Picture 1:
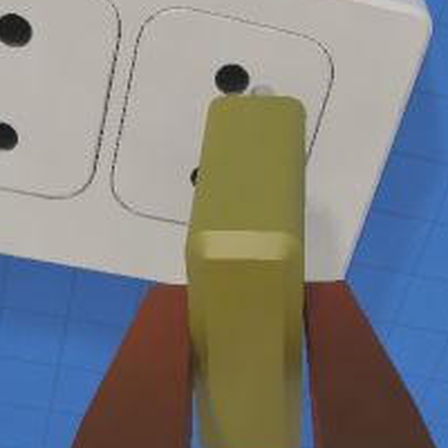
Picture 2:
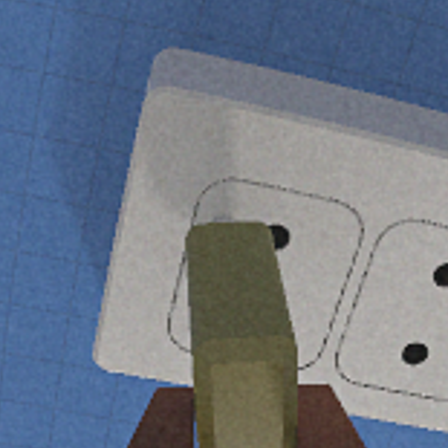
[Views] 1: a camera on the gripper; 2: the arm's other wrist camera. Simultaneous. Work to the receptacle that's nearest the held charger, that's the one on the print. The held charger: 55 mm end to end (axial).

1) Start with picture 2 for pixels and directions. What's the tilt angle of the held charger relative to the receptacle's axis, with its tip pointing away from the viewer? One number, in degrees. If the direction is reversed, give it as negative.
0

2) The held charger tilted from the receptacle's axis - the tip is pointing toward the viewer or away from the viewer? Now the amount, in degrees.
0°

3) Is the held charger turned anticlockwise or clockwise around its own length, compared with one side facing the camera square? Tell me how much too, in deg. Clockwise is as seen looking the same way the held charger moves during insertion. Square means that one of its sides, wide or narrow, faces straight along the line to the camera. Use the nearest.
clockwise, 5°

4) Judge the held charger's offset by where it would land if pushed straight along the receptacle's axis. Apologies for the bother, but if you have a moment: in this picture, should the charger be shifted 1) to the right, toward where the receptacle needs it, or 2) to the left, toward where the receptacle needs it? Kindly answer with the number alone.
1

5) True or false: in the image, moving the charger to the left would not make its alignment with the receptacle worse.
False

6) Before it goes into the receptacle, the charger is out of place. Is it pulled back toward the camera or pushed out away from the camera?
Pulled back

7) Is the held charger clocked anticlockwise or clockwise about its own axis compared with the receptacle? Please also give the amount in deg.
anticlockwise, 15°

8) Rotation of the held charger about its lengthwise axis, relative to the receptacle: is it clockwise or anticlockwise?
anticlockwise

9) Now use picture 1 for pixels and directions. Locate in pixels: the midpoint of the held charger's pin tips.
[263, 146]

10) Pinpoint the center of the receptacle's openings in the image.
[219, 130]

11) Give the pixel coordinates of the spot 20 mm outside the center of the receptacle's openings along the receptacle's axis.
[218, 195]

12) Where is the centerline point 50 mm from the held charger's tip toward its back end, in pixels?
[248, 340]

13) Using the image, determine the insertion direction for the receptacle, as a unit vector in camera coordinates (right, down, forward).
[-0.08, -0.61, 0.79]

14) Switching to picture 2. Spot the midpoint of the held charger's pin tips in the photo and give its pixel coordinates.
[224, 268]

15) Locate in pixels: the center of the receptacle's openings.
[262, 280]

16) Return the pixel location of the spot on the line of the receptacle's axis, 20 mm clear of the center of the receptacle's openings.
[266, 339]

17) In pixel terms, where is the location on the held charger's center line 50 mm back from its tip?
[246, 437]

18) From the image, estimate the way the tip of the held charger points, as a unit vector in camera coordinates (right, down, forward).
[-0.14, -0.60, 0.79]

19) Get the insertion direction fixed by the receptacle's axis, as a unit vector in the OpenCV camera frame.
[-0.08, -0.60, 0.79]

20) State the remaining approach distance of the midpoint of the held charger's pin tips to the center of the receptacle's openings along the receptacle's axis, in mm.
0.3 mm

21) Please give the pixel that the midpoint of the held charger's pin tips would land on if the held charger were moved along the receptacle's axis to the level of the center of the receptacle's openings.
[224, 268]

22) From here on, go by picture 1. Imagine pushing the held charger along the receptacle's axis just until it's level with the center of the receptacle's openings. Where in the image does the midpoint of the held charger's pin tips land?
[263, 145]

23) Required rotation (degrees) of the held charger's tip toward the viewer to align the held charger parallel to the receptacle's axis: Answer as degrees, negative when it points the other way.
0
